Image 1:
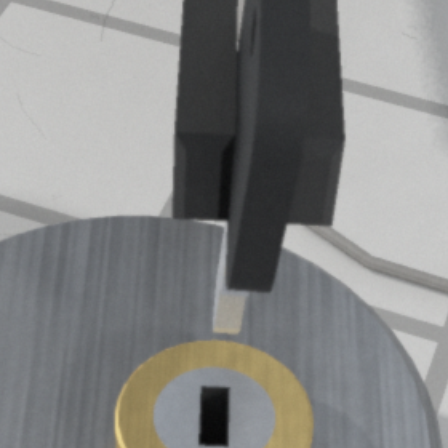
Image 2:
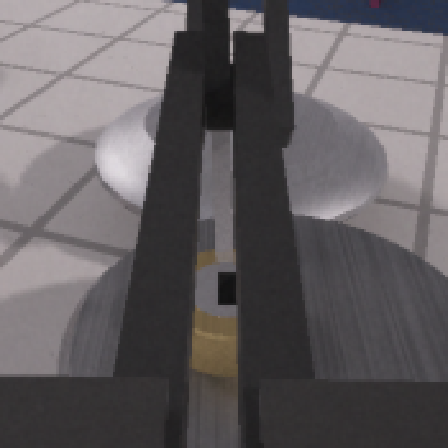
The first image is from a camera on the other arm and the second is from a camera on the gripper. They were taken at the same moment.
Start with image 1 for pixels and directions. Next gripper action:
Tilt the held item's top 3° to the left and 7° away from the viewer, pivoting on its lower end. Move the held item 0.6 mm to the left and 5.8 mm toward the viewer. Then slide it straight in.
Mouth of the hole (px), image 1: (214, 416)
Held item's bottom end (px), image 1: (225, 324)
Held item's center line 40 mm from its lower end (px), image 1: (270, 69)
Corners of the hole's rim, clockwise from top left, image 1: (200, 386), (230, 387), (228, 447), (198, 445)
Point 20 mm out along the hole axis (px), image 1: (221, 299)
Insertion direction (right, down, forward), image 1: [-0.02, 0.60, 0.80]
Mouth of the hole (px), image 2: (228, 288)
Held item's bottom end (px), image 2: (225, 258)
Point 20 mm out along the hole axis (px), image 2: (231, 174)
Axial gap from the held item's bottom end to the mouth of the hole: 9.2 mm
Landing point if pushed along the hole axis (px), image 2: (223, 312)
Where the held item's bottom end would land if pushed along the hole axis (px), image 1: (222, 375)
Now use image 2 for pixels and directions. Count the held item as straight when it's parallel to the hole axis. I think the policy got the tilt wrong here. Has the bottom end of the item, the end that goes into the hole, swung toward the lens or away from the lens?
toward
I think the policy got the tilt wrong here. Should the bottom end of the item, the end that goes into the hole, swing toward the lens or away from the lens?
away
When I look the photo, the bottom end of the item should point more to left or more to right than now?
left
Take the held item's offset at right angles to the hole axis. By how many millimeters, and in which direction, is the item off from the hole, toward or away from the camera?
5.7 mm toward the camera
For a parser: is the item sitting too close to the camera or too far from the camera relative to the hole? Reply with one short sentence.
It is too close to the camera.
